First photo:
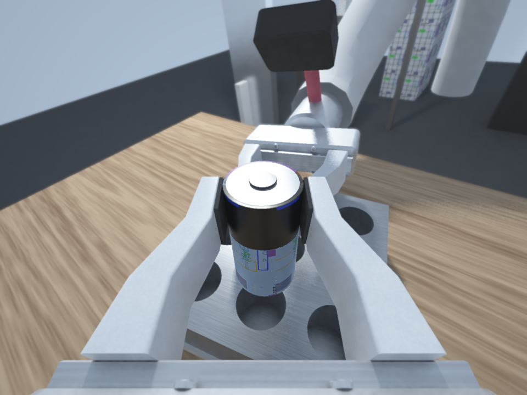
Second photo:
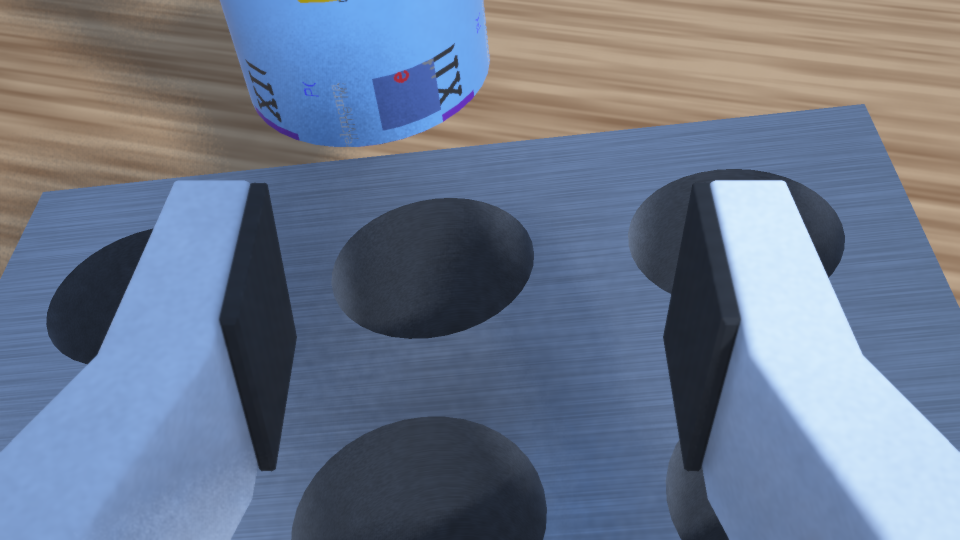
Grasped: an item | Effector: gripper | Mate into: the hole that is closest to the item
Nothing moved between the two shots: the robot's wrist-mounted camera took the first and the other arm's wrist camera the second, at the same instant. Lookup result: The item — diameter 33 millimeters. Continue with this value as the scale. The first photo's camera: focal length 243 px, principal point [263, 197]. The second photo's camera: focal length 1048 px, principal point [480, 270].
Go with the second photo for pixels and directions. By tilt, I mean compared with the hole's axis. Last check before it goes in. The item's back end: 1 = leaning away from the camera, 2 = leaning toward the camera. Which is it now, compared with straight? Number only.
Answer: 2
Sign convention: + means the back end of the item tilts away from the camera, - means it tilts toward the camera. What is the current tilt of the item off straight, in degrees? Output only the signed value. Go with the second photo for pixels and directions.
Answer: -4
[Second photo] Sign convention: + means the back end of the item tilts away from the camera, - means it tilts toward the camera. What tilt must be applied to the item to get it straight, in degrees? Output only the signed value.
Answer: +4
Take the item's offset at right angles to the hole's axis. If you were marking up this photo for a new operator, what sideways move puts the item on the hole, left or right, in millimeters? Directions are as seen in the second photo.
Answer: Right, 3 mm
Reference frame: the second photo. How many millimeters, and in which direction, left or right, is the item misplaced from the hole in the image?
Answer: 3 mm, left
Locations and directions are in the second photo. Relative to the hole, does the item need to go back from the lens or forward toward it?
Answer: Back from the lens, 3 mm.
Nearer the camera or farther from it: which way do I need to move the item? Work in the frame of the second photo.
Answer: Farther from it.
